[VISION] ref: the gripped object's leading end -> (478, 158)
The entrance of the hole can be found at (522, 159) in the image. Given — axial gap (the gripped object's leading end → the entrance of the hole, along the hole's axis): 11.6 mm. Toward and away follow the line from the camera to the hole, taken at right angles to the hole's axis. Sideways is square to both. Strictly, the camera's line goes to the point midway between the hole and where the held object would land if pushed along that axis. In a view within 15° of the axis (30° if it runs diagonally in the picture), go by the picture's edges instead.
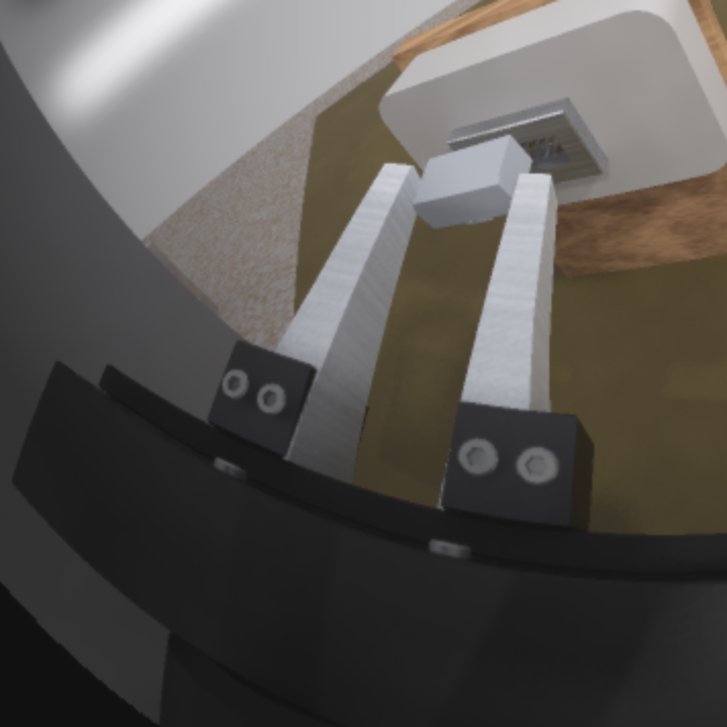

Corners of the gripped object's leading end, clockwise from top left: (429, 158), (510, 133), (532, 158), (451, 180)
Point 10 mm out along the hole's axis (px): (509, 188)
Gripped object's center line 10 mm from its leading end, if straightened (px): (462, 190)
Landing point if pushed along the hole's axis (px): (495, 125)

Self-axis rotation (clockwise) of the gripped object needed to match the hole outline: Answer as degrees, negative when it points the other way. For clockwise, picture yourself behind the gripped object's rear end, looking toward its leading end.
0

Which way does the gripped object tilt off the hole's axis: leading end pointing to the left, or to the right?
Left

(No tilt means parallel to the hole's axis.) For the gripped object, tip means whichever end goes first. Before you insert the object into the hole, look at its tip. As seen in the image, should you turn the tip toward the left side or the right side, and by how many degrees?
The right side, 7 degrees

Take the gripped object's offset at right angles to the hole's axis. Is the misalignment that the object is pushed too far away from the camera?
No

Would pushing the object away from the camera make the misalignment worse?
No

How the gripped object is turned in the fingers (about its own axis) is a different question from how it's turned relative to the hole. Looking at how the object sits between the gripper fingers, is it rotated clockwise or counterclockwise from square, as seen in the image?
Counterclockwise
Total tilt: 7°
